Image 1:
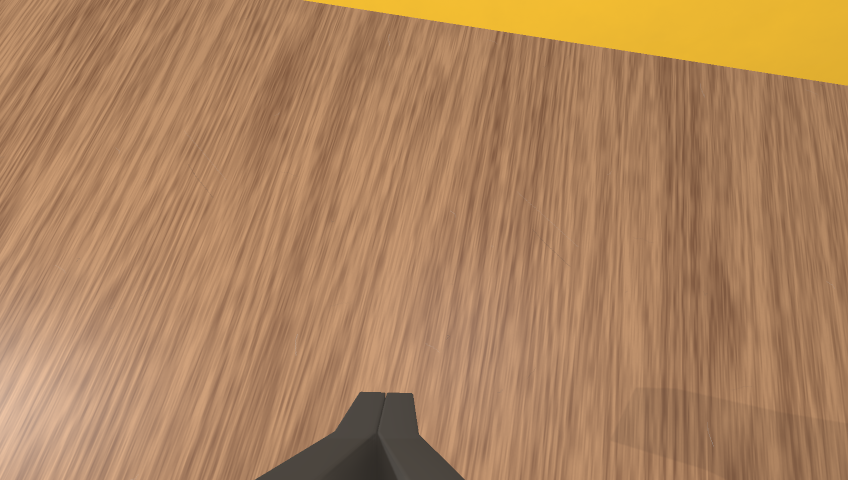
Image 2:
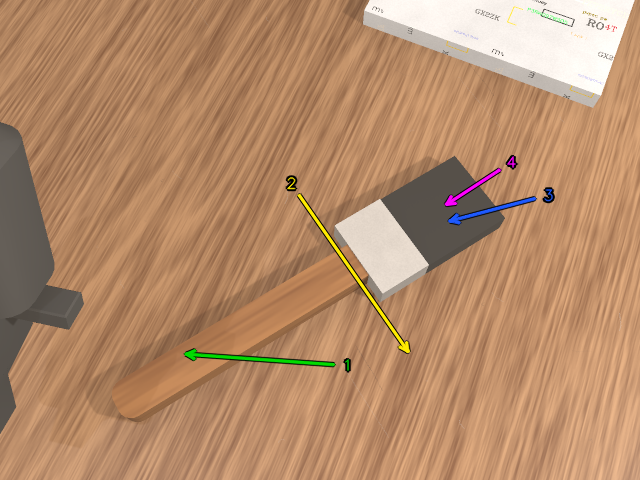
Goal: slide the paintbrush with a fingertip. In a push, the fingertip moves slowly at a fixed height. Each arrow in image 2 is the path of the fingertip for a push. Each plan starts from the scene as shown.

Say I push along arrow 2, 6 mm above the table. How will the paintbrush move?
It slides, and turns clockwise by about 30° (seen from above).

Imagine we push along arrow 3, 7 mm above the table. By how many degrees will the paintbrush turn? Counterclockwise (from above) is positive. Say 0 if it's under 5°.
0
